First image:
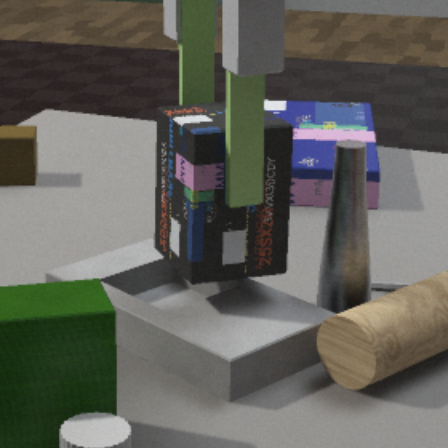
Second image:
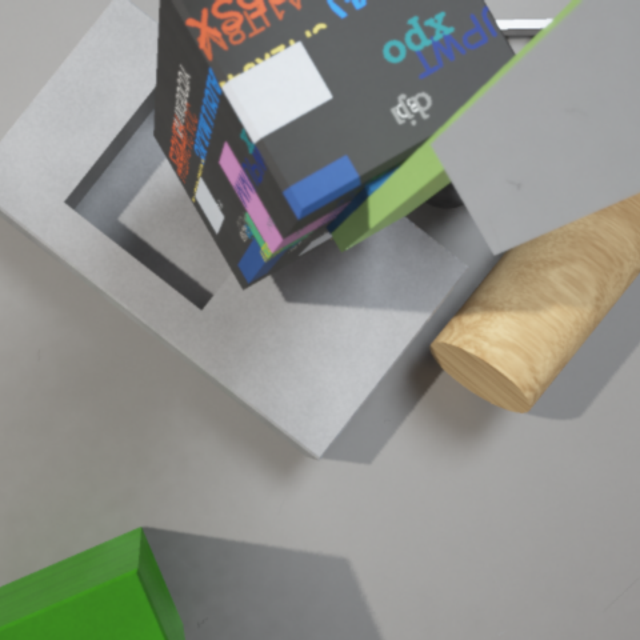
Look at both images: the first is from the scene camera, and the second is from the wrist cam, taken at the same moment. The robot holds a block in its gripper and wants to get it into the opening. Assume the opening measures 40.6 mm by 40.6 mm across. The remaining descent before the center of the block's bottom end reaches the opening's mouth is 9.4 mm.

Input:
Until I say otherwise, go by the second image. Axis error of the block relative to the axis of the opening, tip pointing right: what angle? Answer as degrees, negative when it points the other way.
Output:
0

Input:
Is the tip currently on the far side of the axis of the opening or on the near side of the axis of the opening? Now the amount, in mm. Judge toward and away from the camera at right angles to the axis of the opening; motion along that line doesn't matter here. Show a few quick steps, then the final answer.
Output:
The second image: tip at x=274, y=170, opening at x=186, y=187
The first image: tip at x=218, y=261, opening at x=170, y=281
Let g be the gap along the axis, d the offset away from the second image's camera, and s the offset to the right in the second image
s ≈ 17.5 mm
In the second image it looks 6.5 mm out along the axis: 0.29 g + 0.94 d - 0.16 s = 6.5
In the first image it looks 7.9 mm out along the axis: 0.92 g + 0.35 d - 0.18 s = 7.9
Solving: g = 9.3 mm, d = 7.0 mm
Final answer: far side, 7.0 mm

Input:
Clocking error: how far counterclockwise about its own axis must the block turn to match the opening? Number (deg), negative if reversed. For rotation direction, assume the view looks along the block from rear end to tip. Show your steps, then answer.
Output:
Across its tip, its midline runs from x=232, y=97 to x=317, y=243
Matched to the opening, that would run from x=208, y=118 to x=341, y=223
So it's rolled about 22° clockwise
Final answer: 22

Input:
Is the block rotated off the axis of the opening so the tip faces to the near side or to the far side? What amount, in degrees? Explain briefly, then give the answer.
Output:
Tip at x=274, y=170
50 mm back along its center line: x=333, y=61
If it were straight, that would be at x=328, y=66
The difference has a component of 6.2 px to the far side
At about 6.51 px/mm, that's 6.2 / 6.51 = 1.0 mm
Its rear end leans asin(1.0 / 50) = 1° that way, so its tip points to the near side
Final answer: near side, 1°
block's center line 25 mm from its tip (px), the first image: x=220, y=200
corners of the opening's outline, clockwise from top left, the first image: x=97, y=279, x=173, y=254, x=244, y=283, x=167, y=312
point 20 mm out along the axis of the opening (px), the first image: x=170, y=234
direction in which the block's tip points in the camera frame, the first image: [0.00, 0.96, 0.27]
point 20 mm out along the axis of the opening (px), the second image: x=191, y=158
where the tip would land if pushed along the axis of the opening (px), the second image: x=267, y=183
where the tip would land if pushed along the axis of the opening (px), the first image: x=218, y=284

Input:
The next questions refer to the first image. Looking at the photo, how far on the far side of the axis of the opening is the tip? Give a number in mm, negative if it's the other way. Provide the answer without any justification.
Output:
-1.5
